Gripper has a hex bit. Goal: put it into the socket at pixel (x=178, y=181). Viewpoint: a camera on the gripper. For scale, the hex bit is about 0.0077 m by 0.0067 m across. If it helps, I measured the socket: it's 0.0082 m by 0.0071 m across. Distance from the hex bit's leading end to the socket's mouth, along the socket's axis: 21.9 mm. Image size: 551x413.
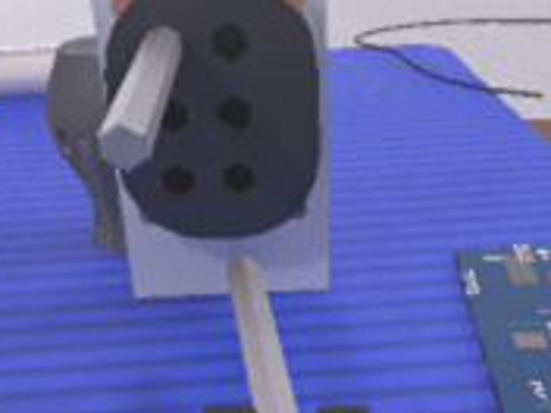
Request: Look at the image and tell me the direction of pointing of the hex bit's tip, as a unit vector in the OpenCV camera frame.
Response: [-0.16, -0.59, 0.79]

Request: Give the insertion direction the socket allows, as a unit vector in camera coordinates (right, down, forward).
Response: [-0.04, -0.56, 0.83]

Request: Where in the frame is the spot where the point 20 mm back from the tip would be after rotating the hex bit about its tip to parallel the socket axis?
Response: [240, 315]

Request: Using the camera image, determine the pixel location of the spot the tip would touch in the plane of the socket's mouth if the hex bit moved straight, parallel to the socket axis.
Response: [243, 228]

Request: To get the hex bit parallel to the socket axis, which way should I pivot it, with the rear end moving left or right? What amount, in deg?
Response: left, 7 degrees

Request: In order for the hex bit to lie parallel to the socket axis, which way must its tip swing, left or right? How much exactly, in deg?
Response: right, 7 degrees

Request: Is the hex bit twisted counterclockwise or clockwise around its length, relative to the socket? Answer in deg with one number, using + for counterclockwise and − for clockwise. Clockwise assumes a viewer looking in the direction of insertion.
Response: 0

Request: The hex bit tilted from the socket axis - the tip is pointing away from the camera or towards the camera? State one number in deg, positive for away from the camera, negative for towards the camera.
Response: -1

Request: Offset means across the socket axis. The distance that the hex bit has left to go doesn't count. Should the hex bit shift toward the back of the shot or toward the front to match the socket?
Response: Toward the front

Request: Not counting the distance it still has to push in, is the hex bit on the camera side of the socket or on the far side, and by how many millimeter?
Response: On the far side, 9 mm.

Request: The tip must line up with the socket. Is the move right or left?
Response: left

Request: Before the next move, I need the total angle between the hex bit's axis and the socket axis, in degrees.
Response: 7 degrees
